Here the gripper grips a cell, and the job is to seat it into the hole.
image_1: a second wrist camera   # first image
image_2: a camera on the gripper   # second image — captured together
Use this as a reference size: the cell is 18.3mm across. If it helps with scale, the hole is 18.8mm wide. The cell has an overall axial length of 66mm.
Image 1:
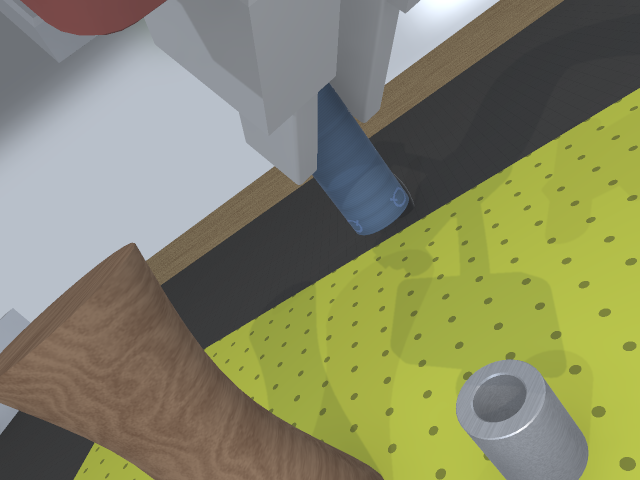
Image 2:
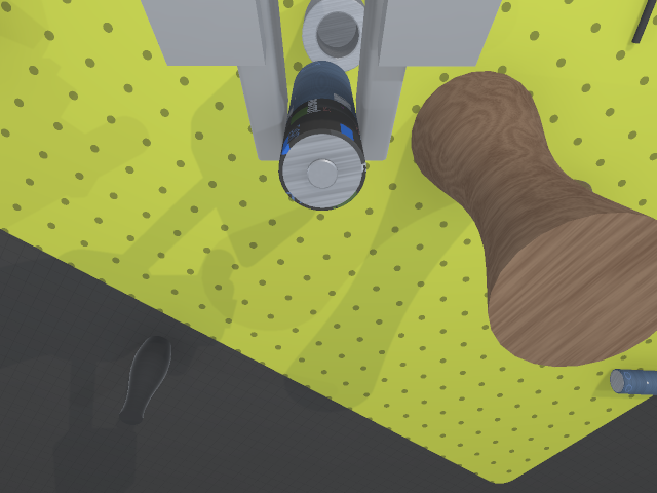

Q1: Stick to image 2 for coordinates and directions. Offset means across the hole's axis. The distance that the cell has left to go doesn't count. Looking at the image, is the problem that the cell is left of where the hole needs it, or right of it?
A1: It's left of it.

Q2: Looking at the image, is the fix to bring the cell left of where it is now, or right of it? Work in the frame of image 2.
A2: The fix is to bring it right.

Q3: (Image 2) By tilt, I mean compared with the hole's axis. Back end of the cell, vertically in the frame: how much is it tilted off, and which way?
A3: 2°, up

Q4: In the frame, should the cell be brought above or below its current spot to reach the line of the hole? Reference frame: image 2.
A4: Above

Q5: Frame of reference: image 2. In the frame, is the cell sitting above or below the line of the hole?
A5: Below
